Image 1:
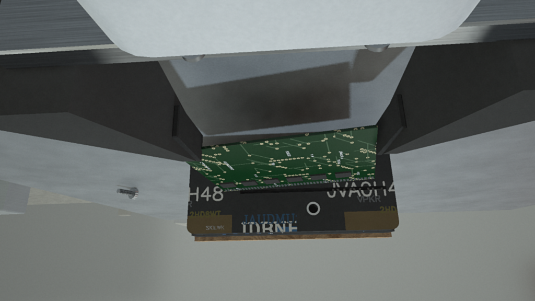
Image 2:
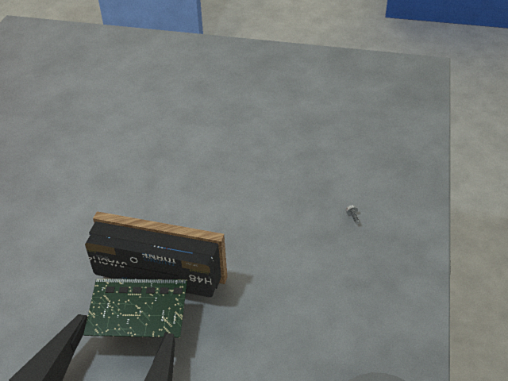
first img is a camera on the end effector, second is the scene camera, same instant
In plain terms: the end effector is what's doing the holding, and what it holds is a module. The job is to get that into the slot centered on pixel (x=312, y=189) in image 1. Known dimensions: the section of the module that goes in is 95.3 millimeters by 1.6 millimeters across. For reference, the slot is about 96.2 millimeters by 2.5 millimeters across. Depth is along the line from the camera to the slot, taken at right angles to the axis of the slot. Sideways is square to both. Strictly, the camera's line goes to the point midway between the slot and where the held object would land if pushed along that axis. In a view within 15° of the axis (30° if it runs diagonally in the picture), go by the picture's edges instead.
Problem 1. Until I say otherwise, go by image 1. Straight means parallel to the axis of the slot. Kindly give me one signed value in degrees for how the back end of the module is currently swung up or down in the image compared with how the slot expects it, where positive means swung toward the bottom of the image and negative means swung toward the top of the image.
-6.9°

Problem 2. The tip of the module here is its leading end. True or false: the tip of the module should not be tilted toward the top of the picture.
False

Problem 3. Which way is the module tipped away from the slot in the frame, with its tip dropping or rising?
dropping

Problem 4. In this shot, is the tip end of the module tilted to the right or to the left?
It's tilted to the right.

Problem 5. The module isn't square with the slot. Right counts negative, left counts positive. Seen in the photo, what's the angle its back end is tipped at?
11.8°

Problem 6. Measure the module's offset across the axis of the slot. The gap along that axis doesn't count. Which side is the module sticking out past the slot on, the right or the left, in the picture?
left

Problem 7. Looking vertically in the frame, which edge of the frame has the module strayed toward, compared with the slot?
The top edge

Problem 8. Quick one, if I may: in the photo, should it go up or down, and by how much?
Down, 1.2 mm

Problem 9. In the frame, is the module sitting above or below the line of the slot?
Above
